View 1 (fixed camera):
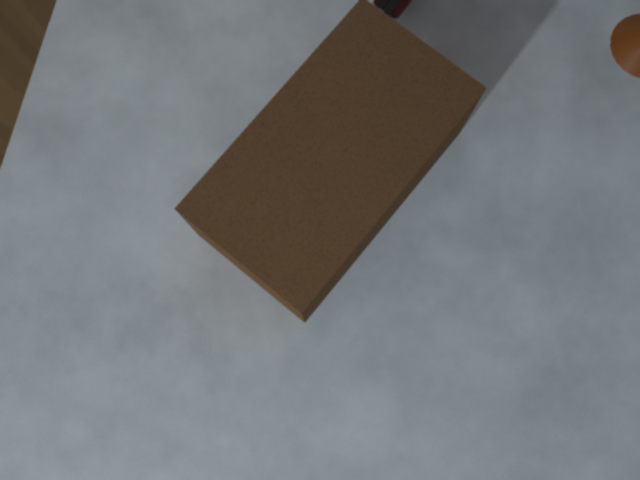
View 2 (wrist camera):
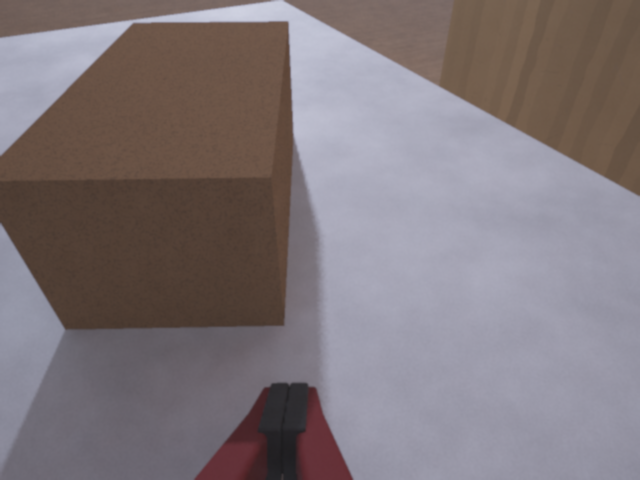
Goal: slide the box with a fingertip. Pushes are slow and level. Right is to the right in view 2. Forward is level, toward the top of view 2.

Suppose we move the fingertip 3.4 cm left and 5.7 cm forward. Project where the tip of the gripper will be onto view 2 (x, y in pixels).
[218, 279]

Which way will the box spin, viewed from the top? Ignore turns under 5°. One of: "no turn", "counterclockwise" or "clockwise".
no turn
